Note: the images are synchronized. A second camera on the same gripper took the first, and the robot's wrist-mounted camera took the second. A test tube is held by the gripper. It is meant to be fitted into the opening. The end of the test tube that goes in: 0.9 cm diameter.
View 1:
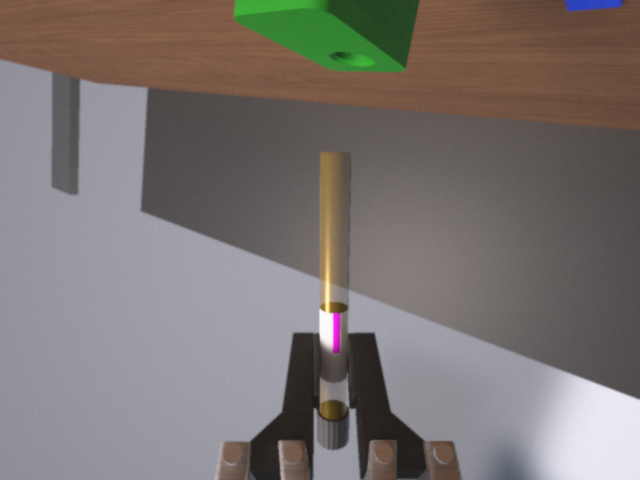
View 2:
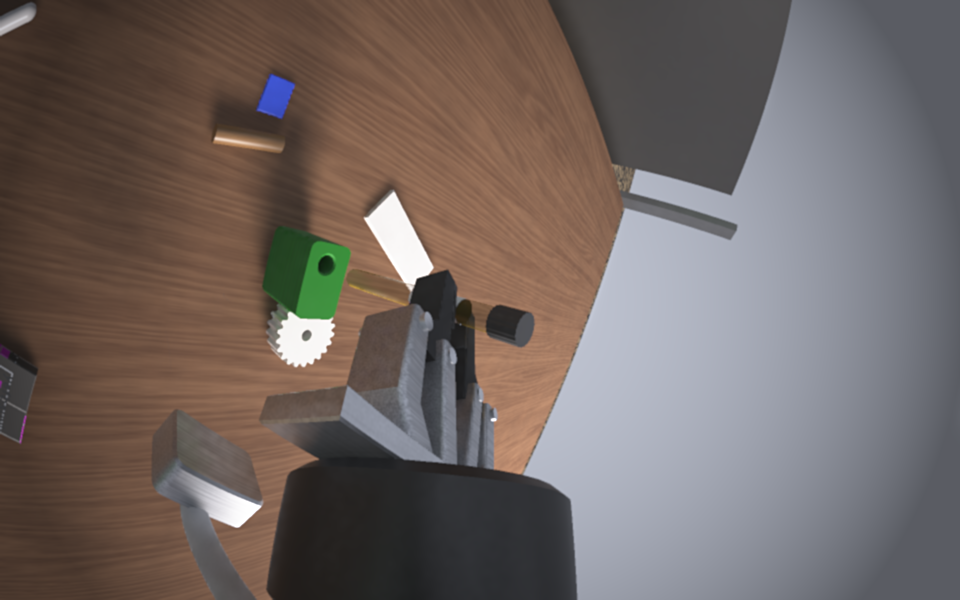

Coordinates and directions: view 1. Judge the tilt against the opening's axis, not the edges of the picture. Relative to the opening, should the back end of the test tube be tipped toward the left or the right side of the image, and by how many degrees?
Toward the left side, 10 degrees

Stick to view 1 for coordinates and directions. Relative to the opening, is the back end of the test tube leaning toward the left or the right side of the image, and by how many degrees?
Toward the right side, 10 degrees

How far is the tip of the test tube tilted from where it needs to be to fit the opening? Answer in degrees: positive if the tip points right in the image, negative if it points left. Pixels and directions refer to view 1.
-10°
